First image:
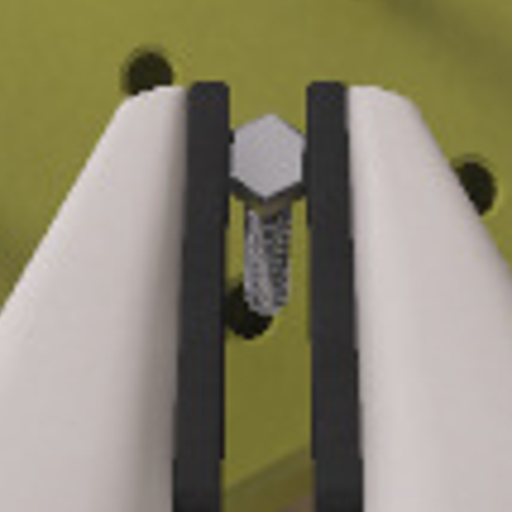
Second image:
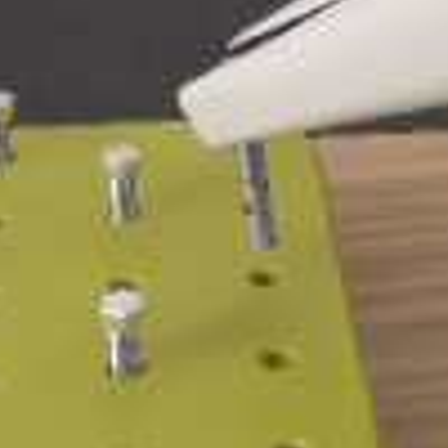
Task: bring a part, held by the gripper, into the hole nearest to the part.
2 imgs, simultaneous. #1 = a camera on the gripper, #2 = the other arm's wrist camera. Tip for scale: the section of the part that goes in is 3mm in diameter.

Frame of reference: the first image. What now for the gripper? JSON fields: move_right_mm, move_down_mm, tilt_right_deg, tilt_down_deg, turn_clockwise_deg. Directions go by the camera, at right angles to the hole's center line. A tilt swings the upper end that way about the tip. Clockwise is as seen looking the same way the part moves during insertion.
{"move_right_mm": -1.3, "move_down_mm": 0.4, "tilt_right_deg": -1, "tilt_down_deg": 8, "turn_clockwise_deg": 0}
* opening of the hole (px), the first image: (248, 309)
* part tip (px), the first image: (267, 291)
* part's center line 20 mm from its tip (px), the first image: (267, 177)
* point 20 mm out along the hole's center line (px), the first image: (242, 247)
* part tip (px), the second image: (266, 245)
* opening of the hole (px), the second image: (266, 276)
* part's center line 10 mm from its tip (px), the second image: (254, 169)
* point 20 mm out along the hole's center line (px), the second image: (262, 126)
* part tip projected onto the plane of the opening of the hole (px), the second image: (266, 270)
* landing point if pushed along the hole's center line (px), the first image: (267, 301)

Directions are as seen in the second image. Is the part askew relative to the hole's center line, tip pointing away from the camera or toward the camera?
toward
